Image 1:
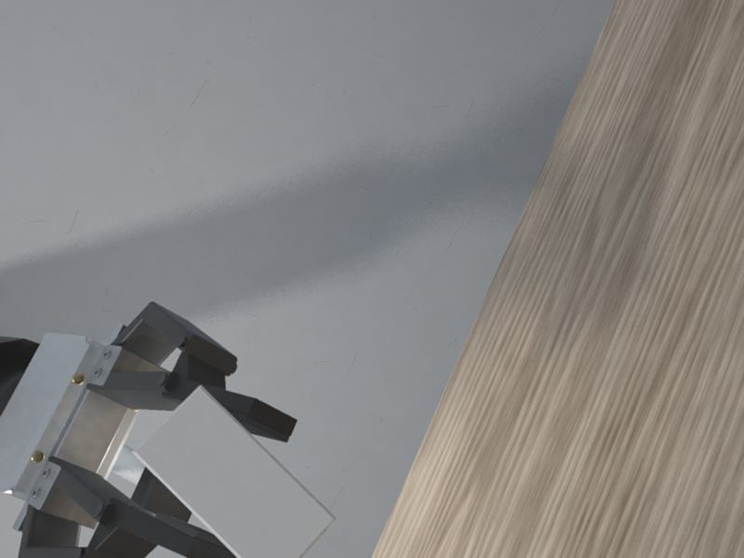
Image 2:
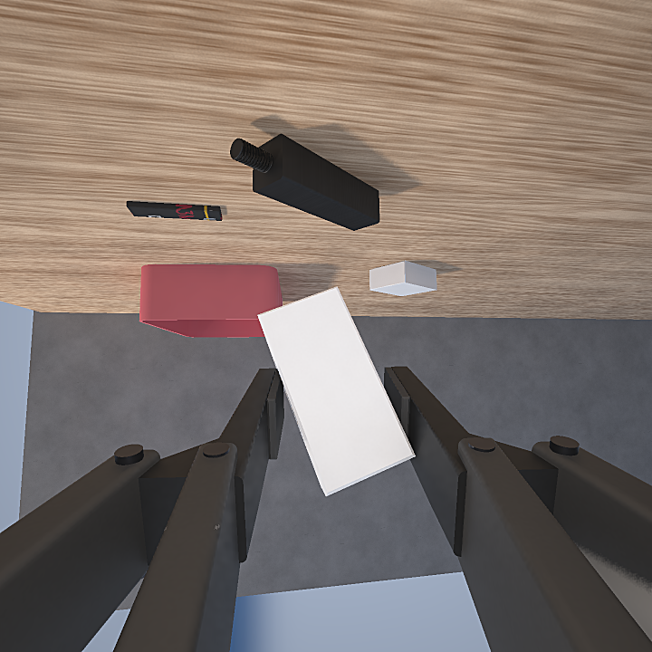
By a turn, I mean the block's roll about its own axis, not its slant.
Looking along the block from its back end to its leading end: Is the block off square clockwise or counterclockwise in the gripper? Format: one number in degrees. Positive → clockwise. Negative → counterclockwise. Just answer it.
-21.1
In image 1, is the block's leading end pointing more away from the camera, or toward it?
Toward
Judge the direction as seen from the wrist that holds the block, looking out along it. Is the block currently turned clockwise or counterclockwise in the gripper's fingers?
Counterclockwise
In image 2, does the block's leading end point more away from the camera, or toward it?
Away
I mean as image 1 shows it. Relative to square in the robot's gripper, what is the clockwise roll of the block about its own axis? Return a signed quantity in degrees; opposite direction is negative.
21.1
